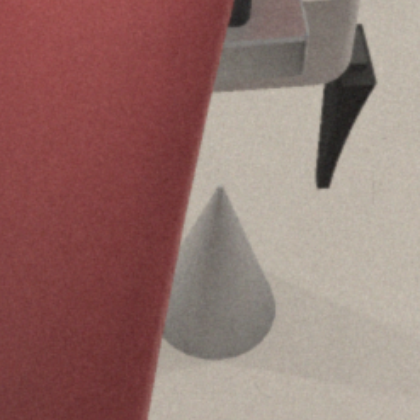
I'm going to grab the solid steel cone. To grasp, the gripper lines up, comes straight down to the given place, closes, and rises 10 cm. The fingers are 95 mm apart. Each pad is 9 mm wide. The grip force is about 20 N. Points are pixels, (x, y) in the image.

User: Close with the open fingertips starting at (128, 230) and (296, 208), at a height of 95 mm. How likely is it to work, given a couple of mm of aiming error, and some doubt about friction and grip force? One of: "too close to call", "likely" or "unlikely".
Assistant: too close to call
